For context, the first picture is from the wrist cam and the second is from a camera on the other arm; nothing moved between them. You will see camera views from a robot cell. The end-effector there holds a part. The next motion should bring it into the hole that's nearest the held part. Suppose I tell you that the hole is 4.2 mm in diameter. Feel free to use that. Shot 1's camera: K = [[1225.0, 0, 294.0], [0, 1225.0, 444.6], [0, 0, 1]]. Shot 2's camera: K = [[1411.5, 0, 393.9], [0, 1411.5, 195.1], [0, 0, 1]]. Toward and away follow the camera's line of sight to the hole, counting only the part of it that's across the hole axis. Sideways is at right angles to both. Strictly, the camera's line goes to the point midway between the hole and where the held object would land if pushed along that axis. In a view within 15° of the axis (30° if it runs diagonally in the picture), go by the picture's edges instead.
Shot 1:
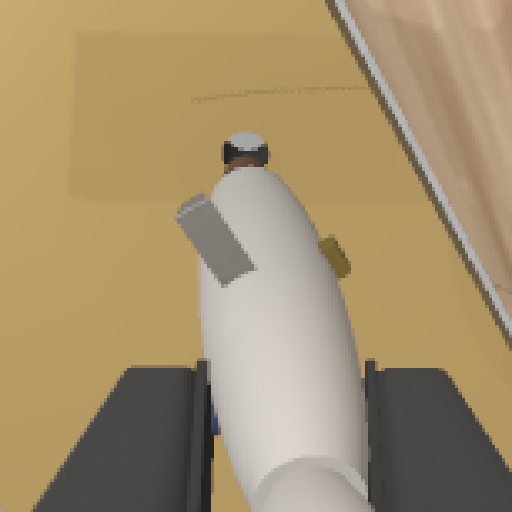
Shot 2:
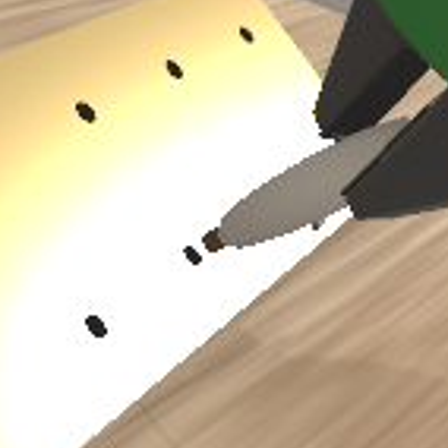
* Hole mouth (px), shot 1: (245, 153)
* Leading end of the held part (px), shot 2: (208, 243)
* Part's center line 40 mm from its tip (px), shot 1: (300, 451)
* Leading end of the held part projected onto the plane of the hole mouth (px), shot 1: (246, 153)
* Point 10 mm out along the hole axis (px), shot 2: (231, 226)
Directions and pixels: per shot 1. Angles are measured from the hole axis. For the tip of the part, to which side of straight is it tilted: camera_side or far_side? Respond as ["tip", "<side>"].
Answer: ["tip", "far_side"]
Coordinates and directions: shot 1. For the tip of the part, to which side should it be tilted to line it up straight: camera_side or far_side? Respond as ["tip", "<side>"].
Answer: ["tip", "camera_side"]
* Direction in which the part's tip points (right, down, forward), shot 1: [-0.11, -0.59, 0.80]
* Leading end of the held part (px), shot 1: (245, 176)
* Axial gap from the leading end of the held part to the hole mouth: 4 mm
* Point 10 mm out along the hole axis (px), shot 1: (241, 209)
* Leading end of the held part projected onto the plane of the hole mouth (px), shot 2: (192, 255)
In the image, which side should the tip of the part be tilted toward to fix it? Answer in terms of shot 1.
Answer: Right
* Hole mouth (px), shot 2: (192, 255)
